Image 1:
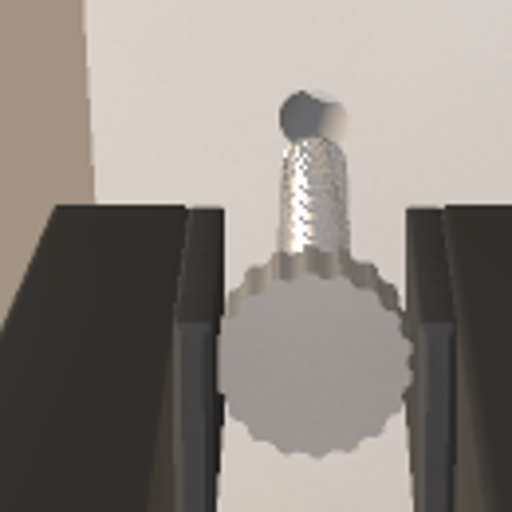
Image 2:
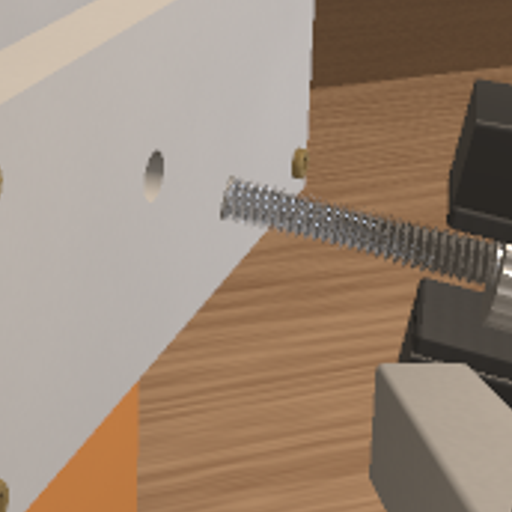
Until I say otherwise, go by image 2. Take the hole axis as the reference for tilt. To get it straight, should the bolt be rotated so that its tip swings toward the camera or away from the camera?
Away from the camera

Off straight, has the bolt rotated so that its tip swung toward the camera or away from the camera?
Toward the camera

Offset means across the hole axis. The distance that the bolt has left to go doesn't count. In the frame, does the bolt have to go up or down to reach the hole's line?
It has to go up in the frame.

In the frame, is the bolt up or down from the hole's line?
It's down from the line in the frame.

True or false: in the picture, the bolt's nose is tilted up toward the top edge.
True

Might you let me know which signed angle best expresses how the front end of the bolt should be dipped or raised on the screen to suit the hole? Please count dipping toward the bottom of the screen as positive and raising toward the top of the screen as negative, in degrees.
+4.8°

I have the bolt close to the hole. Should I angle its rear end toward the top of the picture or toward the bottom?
Top

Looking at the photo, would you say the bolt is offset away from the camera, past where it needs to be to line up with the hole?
Yes
